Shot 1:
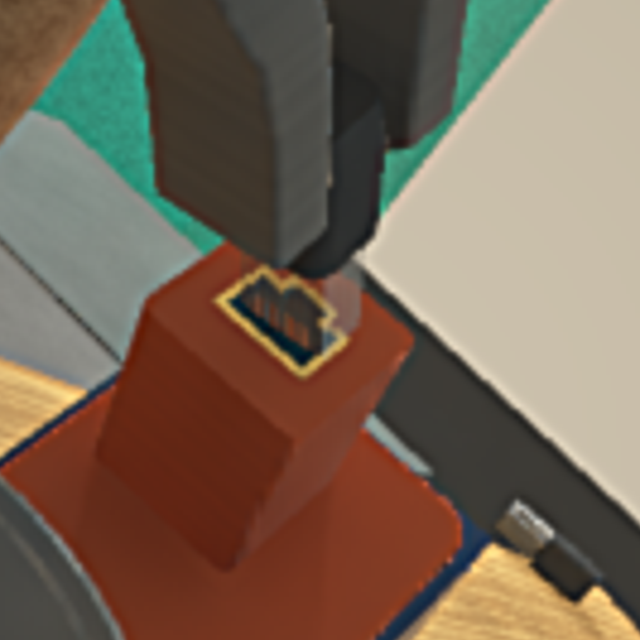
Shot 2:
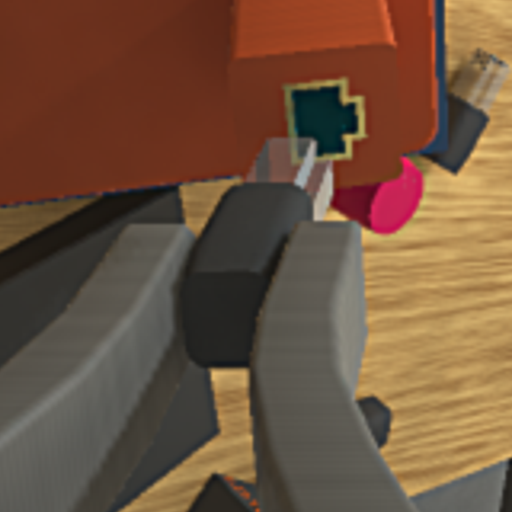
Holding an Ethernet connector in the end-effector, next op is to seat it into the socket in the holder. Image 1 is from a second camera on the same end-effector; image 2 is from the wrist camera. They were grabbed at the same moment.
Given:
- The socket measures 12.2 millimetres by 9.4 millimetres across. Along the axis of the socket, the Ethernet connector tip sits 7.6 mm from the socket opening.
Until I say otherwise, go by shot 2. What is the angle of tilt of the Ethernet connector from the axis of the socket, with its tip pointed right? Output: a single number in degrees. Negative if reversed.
12
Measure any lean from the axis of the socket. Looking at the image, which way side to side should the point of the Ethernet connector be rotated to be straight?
Left
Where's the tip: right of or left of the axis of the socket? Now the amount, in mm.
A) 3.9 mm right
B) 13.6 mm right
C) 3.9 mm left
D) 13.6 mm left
C
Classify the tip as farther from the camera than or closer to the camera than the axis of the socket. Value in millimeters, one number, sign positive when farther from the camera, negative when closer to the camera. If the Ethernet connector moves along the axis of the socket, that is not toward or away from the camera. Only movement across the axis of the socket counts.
3.3
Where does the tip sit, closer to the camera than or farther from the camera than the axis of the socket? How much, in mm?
3.3 mm farther
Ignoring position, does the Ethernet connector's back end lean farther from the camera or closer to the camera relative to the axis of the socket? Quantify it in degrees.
11° closer
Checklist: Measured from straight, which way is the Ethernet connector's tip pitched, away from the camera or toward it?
The tip is pitched 11° away from the camera.
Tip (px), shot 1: (300, 315)
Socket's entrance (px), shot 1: (282, 321)
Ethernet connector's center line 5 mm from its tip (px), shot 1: (301, 287)
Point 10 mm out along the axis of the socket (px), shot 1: (307, 266)
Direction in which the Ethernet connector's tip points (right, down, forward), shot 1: [0.00, 0.53, 0.85]
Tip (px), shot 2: (294, 175)
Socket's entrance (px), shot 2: (318, 122)
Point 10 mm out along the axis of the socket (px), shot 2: (321, 163)
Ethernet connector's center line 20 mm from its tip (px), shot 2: (260, 251)
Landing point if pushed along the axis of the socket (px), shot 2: (293, 143)
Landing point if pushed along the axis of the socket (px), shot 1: (280, 355)
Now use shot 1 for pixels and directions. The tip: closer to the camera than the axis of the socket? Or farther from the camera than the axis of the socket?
Closer
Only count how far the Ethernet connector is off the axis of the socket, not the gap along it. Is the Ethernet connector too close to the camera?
Yes.
